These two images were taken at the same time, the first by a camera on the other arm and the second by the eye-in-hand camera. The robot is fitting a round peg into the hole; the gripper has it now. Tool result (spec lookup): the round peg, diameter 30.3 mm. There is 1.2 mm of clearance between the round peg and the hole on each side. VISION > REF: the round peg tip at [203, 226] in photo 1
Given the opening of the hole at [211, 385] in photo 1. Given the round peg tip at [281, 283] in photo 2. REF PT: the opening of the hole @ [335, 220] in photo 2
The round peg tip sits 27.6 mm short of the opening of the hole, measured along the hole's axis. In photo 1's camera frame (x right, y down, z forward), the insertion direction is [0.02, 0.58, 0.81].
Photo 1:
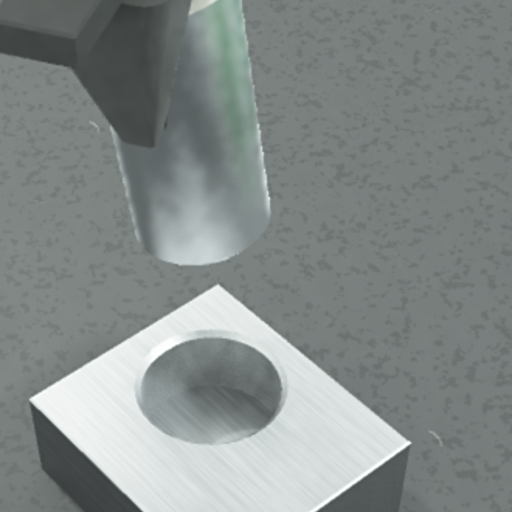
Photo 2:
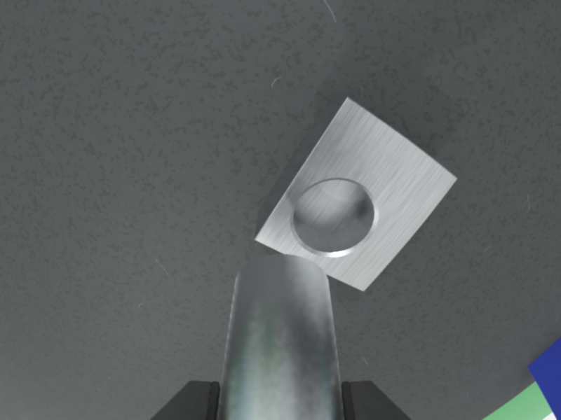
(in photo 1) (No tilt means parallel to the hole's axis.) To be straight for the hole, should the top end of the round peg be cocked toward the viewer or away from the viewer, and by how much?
Toward the viewer, 3.4°

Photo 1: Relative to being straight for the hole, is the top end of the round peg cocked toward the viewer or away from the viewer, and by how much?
Away from the viewer, 3.4°

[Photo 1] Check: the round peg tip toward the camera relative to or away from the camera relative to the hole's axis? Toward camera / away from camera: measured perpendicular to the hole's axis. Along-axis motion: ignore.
Away

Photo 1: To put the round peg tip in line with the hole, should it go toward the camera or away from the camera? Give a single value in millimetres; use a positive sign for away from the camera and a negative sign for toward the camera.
-22.5

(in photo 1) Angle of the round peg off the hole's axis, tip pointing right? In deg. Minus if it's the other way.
7.7

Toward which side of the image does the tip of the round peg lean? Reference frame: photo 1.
Right
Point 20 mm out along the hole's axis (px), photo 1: [210, 323]
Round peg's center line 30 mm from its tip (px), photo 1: [181, 110]
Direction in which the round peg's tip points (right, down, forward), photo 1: [0.15, 0.62, 0.77]
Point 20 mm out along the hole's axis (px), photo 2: [343, 248]
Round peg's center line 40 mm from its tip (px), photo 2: [280, 398]
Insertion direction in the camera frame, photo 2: [0.00, -0.45, 0.89]
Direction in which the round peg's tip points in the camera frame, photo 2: [0.01, -0.57, 0.82]
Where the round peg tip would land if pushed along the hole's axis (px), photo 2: [281, 239]
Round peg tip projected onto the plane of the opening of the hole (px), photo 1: [205, 314]

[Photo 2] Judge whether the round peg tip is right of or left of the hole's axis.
Left
